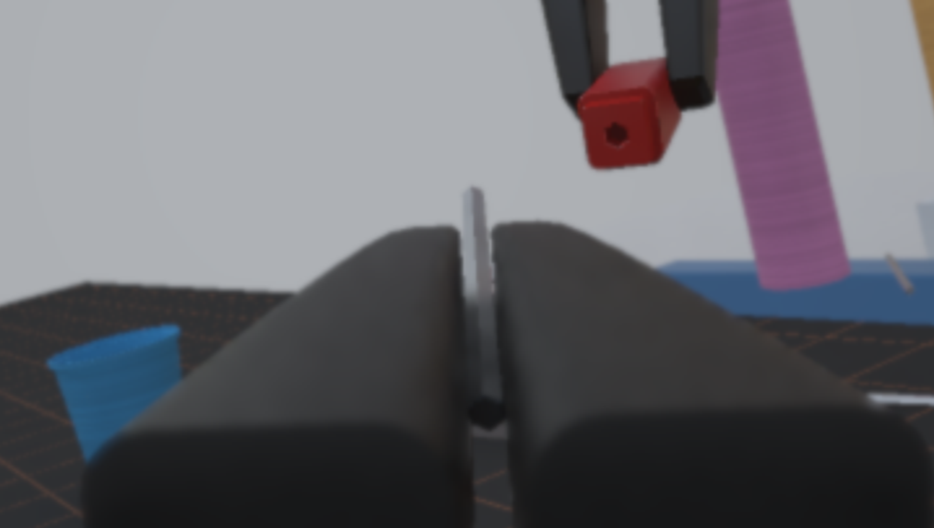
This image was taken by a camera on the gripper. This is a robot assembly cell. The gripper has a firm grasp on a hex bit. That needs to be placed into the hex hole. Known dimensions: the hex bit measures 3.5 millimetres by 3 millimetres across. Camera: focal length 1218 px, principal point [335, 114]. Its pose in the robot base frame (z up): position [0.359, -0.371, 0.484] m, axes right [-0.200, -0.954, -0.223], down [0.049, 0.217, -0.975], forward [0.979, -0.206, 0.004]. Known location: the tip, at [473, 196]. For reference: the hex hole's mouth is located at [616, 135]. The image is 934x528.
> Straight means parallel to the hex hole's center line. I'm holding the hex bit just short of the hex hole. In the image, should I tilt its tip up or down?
Up
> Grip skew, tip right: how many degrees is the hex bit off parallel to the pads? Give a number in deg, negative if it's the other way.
0
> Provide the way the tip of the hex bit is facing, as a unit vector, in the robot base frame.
[0.93, -0.33, 0.14]
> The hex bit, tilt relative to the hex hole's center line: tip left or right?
Left
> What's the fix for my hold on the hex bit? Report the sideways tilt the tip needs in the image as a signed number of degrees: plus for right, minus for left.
15°
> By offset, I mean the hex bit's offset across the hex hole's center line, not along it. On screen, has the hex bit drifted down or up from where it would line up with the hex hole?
Down
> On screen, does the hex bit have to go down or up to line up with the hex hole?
Up
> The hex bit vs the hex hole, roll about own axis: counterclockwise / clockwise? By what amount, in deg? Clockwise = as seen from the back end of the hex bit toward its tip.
Can't tell exactly from this view: probably between 17° clockwise and 13° counterclockwise. A closer look or another angle would help.
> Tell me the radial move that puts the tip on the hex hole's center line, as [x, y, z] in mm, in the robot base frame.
[-10.2, -14.7, 0.2]
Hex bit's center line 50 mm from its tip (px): [480, 302]
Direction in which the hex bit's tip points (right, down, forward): [0.10, -0.16, 0.98]
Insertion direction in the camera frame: [0.35, -0.19, 0.92]
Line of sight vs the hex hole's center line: 14°
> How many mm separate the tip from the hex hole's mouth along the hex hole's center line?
Unclear from nearly end-on: roughly 18 to 39 mm. A look from the side would help.
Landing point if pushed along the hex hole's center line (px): [511, 158]
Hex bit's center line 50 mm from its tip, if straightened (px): [361, 309]
